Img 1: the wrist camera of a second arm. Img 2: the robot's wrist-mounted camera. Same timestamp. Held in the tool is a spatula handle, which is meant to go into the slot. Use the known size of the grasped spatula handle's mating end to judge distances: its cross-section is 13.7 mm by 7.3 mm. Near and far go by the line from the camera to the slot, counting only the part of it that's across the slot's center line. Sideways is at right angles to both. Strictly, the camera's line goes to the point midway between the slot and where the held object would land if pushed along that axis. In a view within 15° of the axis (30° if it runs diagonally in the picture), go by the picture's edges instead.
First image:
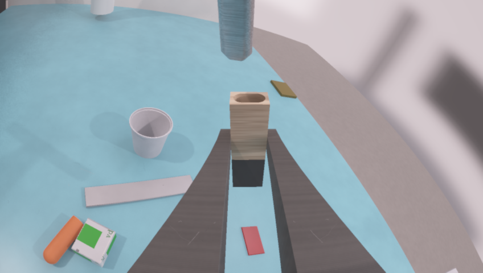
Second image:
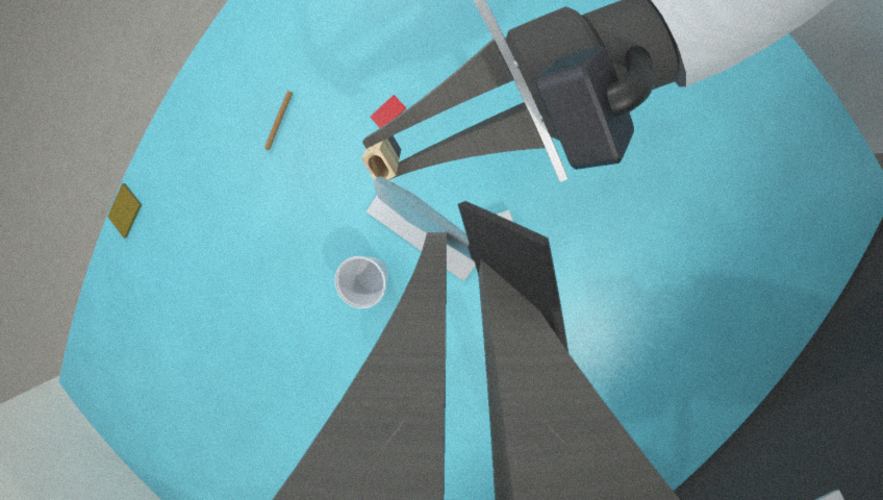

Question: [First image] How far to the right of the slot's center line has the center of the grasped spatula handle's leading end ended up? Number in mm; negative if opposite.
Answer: -6

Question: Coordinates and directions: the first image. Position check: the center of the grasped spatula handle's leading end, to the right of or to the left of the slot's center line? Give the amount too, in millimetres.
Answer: Left, 6 mm

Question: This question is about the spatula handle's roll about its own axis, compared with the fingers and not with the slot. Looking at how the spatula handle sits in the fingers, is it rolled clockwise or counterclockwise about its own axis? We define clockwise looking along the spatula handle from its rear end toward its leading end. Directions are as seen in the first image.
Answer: Counterclockwise

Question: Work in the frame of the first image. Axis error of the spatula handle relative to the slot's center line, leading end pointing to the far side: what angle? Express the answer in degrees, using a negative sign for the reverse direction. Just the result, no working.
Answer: 22

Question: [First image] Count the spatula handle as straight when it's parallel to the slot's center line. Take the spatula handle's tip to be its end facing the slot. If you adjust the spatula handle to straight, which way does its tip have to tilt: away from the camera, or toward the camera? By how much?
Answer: Toward the camera, 22 degrees

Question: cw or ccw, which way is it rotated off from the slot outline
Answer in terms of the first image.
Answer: cw

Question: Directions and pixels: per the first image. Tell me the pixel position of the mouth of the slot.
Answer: [249, 97]

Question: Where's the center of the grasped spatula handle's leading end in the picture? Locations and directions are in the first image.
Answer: [236, 57]

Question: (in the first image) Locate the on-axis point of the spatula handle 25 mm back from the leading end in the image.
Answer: [236, 8]

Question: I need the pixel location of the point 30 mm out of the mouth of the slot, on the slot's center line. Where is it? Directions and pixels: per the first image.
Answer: [250, 38]

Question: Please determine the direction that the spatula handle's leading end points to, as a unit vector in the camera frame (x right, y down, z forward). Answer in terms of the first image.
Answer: [-0.01, 0.49, 0.87]

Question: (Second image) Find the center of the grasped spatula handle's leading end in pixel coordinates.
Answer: [380, 187]

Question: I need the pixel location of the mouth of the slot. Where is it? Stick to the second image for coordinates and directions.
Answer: [378, 167]

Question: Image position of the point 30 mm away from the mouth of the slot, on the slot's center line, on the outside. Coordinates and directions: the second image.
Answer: [372, 184]

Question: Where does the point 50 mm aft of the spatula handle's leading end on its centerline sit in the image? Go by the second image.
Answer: [405, 204]

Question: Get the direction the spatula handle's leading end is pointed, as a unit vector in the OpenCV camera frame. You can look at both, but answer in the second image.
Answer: [-0.35, -0.28, 0.89]

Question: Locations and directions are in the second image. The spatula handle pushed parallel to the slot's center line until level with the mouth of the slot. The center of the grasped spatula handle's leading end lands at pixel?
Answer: [384, 175]

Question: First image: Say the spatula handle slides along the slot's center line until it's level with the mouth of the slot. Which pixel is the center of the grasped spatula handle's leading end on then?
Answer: [237, 98]

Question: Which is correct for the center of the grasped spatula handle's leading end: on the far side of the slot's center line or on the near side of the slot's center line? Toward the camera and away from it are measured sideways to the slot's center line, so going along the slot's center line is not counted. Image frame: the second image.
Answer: Far side

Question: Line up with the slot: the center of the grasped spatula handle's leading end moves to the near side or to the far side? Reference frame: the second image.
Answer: Near side

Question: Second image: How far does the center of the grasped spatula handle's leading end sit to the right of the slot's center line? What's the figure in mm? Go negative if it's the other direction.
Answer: 5

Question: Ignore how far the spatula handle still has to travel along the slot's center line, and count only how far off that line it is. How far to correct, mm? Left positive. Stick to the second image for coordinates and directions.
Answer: 5 mm
